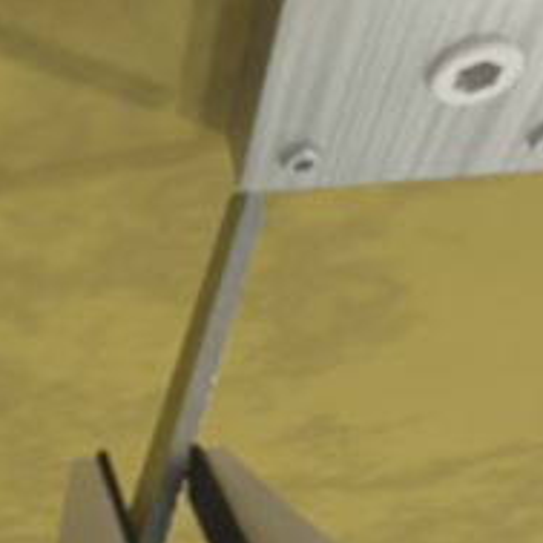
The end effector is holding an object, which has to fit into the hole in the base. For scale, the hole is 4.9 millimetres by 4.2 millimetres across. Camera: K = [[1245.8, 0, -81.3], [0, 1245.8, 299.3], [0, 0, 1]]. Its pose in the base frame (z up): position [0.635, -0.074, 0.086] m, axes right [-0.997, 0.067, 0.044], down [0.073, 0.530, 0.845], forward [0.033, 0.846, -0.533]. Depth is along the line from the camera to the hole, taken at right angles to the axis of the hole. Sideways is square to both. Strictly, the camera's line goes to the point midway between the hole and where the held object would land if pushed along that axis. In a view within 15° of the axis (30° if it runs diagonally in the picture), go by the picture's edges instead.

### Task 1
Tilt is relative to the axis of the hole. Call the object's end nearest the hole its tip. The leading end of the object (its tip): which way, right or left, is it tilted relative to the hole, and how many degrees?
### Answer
Right, 17°

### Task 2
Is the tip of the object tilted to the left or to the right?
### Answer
The tip is tilted to the right.

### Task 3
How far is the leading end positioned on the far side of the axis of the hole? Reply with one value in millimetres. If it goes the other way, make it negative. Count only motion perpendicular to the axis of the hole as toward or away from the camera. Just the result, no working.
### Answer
8

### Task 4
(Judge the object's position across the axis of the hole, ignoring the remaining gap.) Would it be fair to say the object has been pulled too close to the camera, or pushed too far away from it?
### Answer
pushed

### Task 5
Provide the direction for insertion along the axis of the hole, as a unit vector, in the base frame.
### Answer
[0.00, 0.00, -1.00]

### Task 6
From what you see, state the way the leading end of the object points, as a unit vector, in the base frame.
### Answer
[-0.39, 0.18, -0.90]

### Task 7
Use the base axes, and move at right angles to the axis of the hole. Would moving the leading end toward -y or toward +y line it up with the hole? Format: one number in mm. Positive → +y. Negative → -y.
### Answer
-16

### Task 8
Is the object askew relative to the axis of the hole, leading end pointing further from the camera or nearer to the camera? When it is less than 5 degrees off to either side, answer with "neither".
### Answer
Further

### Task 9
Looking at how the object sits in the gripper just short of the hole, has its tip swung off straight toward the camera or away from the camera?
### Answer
Its tip has swung 19° away from the camera.

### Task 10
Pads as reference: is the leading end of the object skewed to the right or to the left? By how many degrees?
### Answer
24 degrees right

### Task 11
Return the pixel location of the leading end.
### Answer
[247, 203]

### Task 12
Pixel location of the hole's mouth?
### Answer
[477, 77]

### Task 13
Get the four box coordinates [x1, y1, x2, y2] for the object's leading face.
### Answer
[228, 188, 266, 217]

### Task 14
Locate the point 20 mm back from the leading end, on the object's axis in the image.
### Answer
[205, 340]

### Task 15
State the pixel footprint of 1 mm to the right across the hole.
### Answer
11.8

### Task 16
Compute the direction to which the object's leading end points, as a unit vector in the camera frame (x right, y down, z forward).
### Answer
[0.36, -0.70, 0.62]

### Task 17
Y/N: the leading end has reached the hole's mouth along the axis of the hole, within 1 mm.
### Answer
Yes

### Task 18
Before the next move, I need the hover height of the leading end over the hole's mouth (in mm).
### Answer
1

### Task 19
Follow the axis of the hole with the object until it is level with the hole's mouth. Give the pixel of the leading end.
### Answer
[245, 196]
